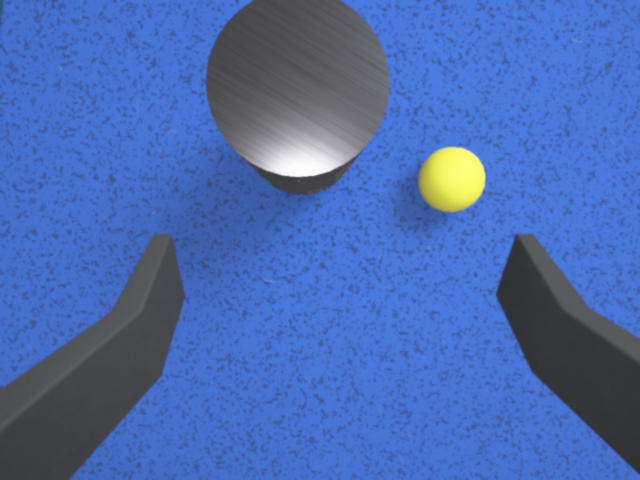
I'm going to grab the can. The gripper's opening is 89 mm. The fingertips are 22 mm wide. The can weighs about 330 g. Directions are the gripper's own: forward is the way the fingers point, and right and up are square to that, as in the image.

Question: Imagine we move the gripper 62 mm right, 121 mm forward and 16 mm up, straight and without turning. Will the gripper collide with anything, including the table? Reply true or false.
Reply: true

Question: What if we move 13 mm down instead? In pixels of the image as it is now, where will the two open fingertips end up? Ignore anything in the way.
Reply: [186, 302] and [493, 300]

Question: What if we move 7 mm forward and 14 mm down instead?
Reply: [191, 289] and [485, 287]

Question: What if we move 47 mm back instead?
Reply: [124, 430] and [587, 424]
